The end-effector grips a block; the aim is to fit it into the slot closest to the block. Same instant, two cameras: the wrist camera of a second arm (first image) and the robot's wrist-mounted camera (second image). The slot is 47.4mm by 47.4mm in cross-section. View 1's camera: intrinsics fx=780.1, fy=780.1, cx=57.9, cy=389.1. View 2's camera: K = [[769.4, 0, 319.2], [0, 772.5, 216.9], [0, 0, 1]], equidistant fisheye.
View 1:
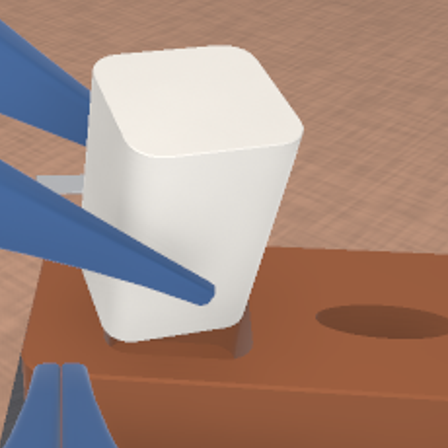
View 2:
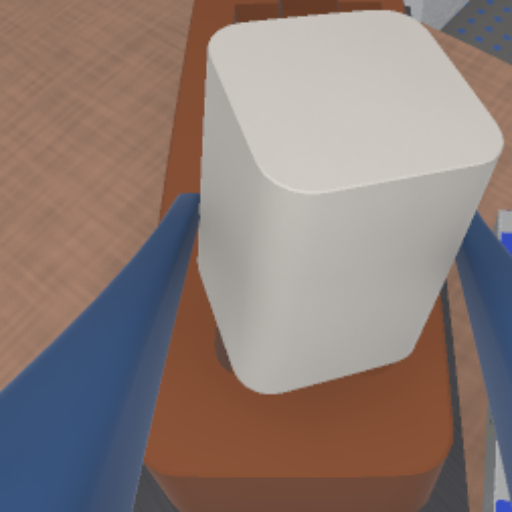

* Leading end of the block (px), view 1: (158, 282)
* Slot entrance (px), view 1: (178, 310)
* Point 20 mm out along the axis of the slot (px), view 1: (183, 260)
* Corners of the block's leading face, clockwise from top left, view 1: (72, 244), (201, 227), (251, 324), (109, 346)
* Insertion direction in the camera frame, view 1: [0.02, 0.73, 0.68]
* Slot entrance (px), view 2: (307, 295)
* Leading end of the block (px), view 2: (305, 298)
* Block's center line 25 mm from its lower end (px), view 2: (320, 234)
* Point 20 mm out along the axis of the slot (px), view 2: (305, 253)
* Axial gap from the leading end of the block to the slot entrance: 10.7 mm
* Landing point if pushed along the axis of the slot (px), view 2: (306, 319)
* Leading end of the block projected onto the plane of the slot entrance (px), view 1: (156, 309)

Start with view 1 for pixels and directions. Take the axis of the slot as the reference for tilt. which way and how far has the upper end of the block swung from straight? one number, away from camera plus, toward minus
-9°

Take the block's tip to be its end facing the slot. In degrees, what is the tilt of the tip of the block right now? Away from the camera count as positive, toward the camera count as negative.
+9°

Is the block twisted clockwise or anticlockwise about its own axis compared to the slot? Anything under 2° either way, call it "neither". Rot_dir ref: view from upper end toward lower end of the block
Anticlockwise

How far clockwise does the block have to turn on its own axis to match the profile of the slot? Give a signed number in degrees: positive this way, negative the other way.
+20

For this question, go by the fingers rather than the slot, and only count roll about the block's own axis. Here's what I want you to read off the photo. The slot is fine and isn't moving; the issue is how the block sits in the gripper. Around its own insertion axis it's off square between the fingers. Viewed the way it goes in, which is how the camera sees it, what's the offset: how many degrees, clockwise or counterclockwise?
21 degrees counterclockwise

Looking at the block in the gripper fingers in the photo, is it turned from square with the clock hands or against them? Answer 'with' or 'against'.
against

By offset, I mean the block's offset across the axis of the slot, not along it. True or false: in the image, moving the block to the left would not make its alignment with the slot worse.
False

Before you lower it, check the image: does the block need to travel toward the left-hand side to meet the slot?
No

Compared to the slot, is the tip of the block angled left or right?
Left.

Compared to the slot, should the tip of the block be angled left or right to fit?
Right.

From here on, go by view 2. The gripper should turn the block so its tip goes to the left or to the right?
So the tip goes to the right.

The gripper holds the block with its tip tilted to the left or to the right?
The tip is tilted to the left.
